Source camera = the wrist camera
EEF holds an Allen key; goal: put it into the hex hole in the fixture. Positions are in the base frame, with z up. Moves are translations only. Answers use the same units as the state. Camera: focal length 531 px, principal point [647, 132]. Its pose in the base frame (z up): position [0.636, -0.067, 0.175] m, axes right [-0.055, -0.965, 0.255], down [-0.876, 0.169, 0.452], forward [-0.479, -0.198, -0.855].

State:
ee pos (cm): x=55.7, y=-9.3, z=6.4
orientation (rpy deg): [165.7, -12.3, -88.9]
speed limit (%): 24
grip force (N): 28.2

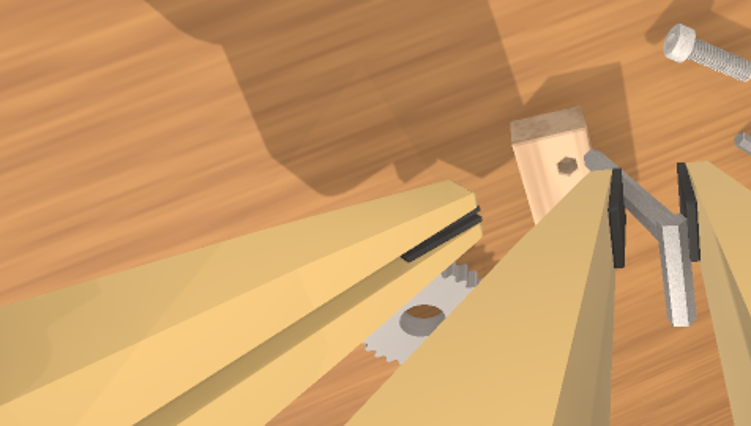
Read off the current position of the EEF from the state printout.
x=55.7, y=-9.3, z=6.4
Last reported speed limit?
24%
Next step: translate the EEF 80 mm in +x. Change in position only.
x=8.0, y=0.0, z=0.0
